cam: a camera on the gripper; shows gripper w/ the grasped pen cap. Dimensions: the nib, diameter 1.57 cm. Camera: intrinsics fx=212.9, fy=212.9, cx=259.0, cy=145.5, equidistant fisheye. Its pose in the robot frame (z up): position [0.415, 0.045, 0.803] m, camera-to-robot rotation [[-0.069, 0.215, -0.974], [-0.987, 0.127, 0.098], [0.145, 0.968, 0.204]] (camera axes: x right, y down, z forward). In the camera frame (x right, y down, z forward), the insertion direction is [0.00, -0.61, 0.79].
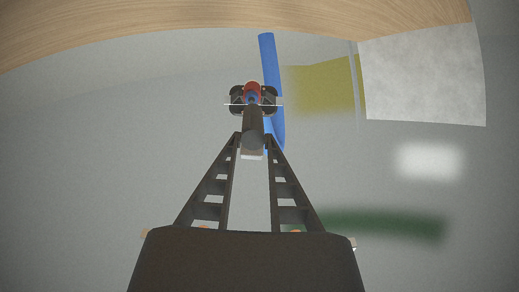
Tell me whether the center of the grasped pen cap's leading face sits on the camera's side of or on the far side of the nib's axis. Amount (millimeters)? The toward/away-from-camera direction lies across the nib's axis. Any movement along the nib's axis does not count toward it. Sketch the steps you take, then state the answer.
Leading end at [252, 112], nib at [251, 102]
Gap along the axis ≈ 22.2 mm
Pushed straight on, it lands at [253, 102]
Its miss has a component of 0.1 px away from the camera
Scale that way ≈ 0.83 px/mm
Offset = 0.1 / 0.83 = 0.1 mm
Answer: 0.1 mm to the far side
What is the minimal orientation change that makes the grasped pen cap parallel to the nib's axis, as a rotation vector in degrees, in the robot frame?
[-1, -3, 2]
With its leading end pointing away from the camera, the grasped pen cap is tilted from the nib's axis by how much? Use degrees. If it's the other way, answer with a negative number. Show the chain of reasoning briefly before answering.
If it were straight, the grasped pen cap would be seen about 28° from end-on
It's seen about 25° from end-on
Its rear end leans 28 - 25 = 3° towards the camera, so its leading end points away from the camera
Answer: 3
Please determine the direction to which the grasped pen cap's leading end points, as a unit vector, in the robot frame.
[-0.93, 0.04, -0.38]
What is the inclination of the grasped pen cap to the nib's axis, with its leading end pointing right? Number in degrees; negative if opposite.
-1
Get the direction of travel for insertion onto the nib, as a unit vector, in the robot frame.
[-0.90, 0.00, -0.43]
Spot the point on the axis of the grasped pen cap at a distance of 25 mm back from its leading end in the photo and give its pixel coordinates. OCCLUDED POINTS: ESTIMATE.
[252, 123]
